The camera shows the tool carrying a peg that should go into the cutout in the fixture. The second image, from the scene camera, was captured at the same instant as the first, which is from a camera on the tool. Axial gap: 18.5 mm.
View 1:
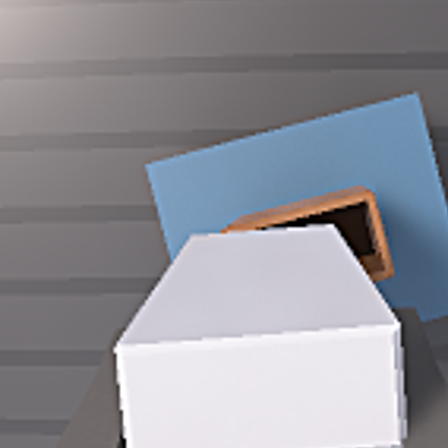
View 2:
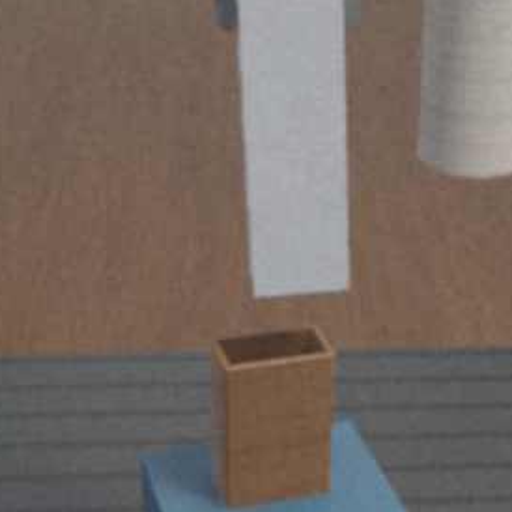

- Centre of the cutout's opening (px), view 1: (307, 253)
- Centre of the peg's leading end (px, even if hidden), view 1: (264, 261)
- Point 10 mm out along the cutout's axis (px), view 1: (306, 258)
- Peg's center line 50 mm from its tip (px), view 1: (264, 306)
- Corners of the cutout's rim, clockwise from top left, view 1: (228, 236), (367, 200), (385, 270), (247, 306)
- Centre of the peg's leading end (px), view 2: (299, 286)
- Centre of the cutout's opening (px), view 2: (272, 346)
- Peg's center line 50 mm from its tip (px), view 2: (292, 108)
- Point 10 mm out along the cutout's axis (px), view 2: (272, 314)
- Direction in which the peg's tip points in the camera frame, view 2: [0.01, 0.88, 0.47]
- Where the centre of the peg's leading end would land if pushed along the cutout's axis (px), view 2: (298, 346)
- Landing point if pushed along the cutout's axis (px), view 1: (269, 253)
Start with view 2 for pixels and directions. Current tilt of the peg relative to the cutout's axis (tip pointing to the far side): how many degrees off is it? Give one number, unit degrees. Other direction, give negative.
-1
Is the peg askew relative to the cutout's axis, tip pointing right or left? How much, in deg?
Right, 3 degrees
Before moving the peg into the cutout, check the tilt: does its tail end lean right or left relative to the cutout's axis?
Left
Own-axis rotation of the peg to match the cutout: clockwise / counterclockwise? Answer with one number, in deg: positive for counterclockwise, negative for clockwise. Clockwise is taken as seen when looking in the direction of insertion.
10
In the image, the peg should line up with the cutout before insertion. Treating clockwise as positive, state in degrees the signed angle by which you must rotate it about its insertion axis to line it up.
-10°
